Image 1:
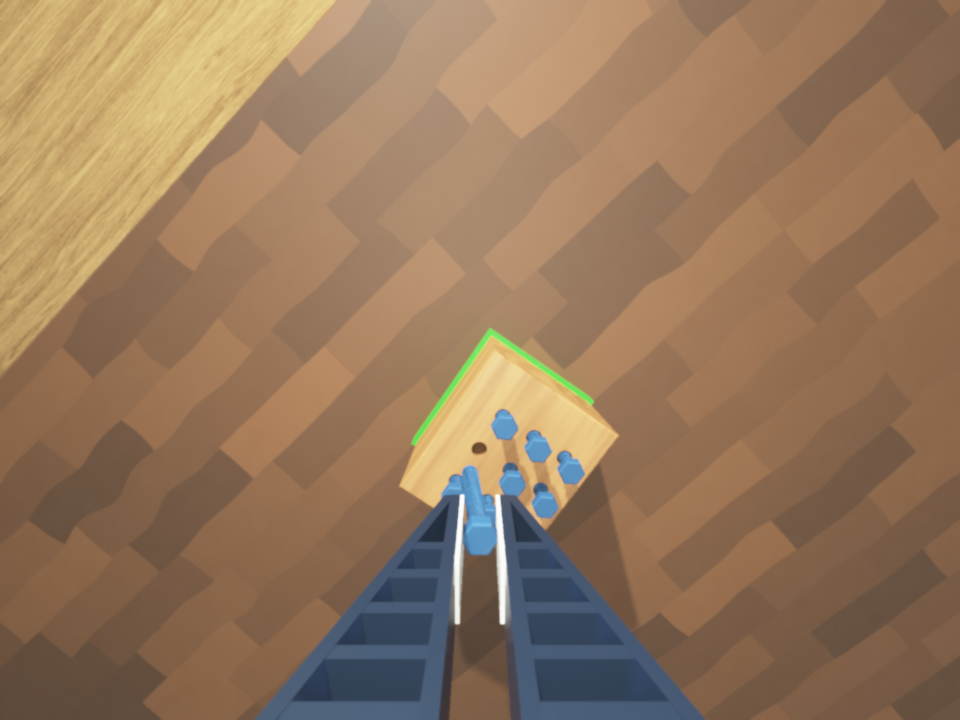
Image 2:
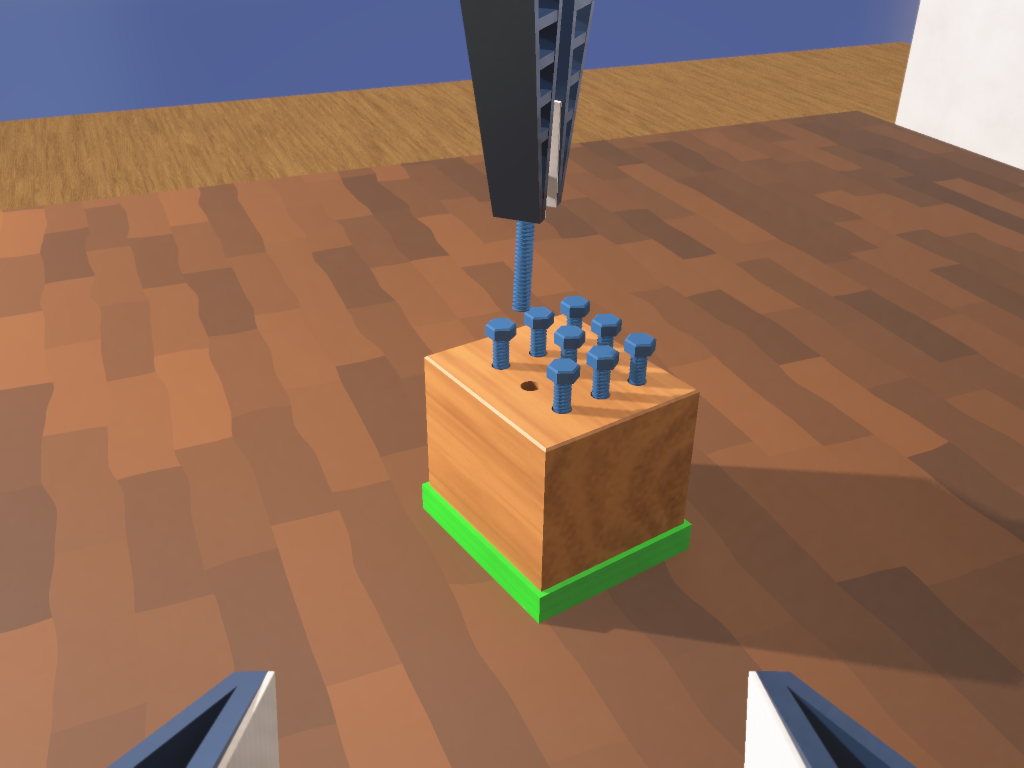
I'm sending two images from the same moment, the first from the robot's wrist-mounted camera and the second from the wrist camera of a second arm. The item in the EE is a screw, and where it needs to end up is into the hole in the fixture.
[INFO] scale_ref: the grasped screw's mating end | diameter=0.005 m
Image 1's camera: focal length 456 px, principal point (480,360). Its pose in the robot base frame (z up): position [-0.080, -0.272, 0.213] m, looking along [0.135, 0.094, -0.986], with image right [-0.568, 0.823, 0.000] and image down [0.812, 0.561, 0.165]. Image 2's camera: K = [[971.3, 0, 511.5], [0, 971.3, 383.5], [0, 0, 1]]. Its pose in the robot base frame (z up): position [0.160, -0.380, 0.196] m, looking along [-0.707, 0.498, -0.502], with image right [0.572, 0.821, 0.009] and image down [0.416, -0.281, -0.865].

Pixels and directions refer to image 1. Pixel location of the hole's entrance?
(479,449)
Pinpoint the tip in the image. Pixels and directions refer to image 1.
(469,472)
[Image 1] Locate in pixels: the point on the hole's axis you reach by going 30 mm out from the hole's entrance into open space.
(479,486)
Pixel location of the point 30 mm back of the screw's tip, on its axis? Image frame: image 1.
(477,524)
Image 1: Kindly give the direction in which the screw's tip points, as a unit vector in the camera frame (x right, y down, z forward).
[-0.09, -0.17, 0.98]
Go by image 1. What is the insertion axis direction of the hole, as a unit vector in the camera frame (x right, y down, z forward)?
[0.00, -0.16, 0.99]
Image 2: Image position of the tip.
(521,309)
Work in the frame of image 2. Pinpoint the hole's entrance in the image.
(530,386)
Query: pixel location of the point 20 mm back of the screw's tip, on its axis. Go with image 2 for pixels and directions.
(525,237)
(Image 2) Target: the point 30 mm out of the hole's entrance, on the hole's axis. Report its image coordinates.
(532,289)
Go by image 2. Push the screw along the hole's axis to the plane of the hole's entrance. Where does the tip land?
(519,389)
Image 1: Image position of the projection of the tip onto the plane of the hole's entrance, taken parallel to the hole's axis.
(471,443)
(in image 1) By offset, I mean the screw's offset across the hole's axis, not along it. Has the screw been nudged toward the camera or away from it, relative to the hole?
Toward it
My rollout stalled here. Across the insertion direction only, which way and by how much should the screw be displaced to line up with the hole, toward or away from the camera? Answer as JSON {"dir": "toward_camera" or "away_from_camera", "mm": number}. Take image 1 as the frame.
{"dir": "away_from_camera", "mm": 2}
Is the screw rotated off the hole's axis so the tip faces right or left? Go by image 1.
left
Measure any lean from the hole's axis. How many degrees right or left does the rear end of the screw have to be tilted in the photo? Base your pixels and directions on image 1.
5.0° left.
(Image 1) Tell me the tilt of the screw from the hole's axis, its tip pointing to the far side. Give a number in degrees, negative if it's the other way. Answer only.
-0.3
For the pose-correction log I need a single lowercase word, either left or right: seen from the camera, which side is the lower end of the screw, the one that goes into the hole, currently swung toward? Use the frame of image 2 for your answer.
left
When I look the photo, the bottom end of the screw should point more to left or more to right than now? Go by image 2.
right
